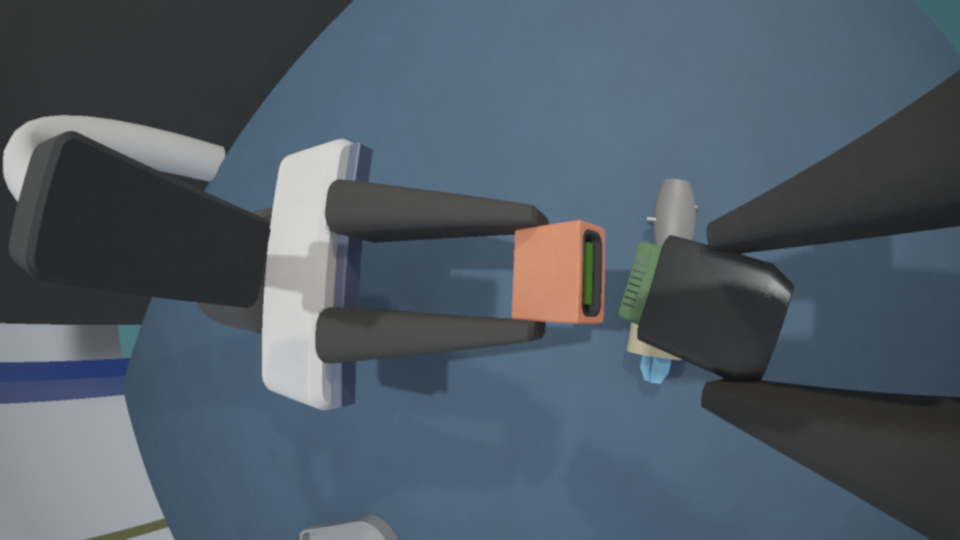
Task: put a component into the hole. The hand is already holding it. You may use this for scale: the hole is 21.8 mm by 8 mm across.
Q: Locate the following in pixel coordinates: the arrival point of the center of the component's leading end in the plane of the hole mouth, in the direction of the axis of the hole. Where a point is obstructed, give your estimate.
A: [602, 281]

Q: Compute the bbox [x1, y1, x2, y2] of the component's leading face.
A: [616, 239, 650, 317]

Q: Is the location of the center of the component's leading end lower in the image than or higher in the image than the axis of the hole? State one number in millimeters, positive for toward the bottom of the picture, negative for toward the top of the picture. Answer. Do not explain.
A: 2.3

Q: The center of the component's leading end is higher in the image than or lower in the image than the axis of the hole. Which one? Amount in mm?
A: lower, 2.3 mm

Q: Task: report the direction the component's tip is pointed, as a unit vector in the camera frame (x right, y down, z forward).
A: [-0.61, -0.27, 0.74]

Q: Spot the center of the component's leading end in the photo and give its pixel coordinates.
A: [634, 280]

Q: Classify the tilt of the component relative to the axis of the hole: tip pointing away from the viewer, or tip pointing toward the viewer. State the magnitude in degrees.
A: away, 1°

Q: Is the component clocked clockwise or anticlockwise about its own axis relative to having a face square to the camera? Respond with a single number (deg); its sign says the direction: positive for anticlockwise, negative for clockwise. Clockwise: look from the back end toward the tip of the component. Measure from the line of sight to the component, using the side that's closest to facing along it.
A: 4

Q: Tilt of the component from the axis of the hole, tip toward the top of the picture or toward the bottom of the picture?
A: up

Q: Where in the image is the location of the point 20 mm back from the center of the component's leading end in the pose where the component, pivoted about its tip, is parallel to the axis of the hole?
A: [704, 277]

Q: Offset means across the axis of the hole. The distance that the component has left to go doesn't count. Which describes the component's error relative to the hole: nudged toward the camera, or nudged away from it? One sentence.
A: It's nudged away from the camera.

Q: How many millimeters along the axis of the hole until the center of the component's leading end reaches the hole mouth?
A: 10.3 mm

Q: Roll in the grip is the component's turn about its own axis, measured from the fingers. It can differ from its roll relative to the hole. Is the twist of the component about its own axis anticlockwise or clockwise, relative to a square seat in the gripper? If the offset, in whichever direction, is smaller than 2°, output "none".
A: none

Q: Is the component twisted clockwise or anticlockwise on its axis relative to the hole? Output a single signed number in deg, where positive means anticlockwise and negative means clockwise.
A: 0
